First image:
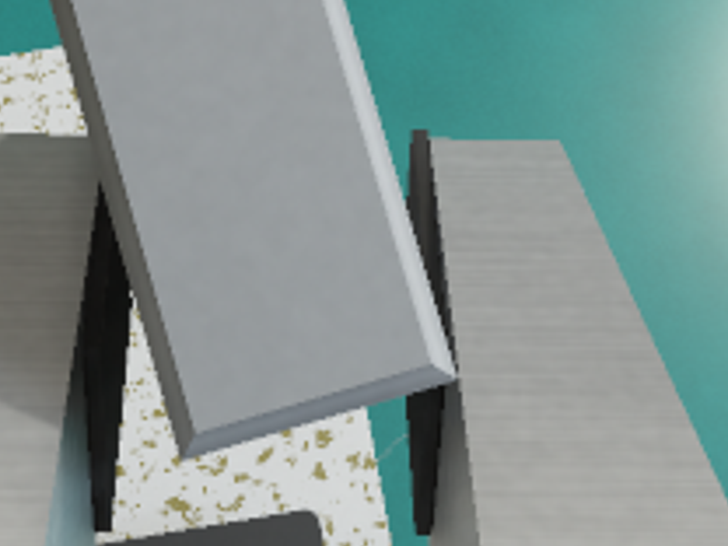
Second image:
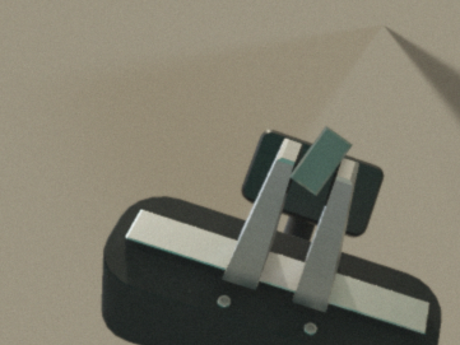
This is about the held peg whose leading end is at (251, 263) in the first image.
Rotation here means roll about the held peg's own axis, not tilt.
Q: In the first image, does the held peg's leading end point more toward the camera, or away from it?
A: Away
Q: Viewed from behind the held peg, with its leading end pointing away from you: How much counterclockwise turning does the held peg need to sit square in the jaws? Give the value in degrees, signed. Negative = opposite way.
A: -17
